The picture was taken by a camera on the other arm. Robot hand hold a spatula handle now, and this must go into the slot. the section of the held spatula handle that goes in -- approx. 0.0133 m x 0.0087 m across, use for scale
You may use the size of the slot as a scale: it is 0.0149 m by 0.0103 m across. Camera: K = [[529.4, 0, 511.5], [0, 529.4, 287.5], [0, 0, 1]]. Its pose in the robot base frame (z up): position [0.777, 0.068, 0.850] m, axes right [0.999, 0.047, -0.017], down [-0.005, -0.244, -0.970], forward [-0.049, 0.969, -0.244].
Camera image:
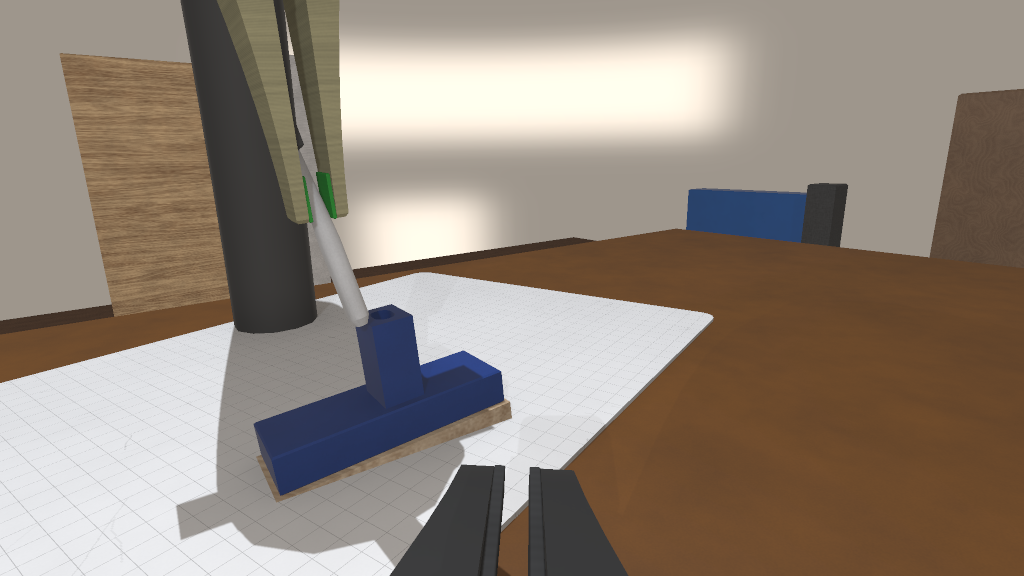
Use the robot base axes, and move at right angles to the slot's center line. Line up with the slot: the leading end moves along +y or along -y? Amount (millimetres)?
14.1 mm +y
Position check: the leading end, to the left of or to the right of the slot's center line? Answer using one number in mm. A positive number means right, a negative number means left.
-10.3
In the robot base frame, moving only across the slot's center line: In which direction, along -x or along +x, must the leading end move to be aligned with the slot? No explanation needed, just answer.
+x
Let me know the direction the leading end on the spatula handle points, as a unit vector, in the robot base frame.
[0.26, 0.03, -0.96]
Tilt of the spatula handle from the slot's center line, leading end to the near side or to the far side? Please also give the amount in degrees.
5 degrees to the near side
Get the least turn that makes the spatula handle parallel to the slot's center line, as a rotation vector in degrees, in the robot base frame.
[1, 12, 1]
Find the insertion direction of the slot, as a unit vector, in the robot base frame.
[0.07, 0.05, -1.00]
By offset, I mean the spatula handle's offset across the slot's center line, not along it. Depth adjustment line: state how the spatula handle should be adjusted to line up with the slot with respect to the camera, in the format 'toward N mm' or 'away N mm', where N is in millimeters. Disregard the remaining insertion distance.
away 11.4 mm
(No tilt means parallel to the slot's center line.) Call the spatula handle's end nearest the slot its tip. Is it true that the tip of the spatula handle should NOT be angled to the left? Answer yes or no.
no
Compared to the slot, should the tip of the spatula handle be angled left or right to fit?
Left.
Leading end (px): (361, 324)
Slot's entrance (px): (382, 314)
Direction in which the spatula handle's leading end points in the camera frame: [0.28, 0.93, 0.25]
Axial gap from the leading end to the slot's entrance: 0.9 mm
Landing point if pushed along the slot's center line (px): (361, 326)
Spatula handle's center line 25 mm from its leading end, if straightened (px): (352, 272)
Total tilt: 12 degrees
